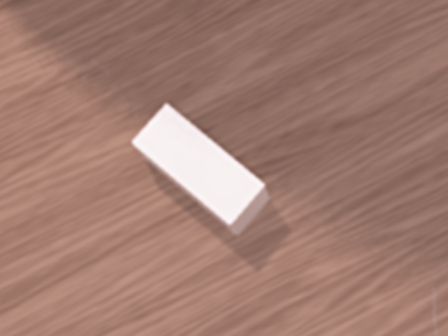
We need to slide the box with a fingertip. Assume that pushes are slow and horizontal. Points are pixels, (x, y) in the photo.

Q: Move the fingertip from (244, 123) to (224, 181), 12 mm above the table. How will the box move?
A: It slides, and turns clockwise by about 30° (seen from above).
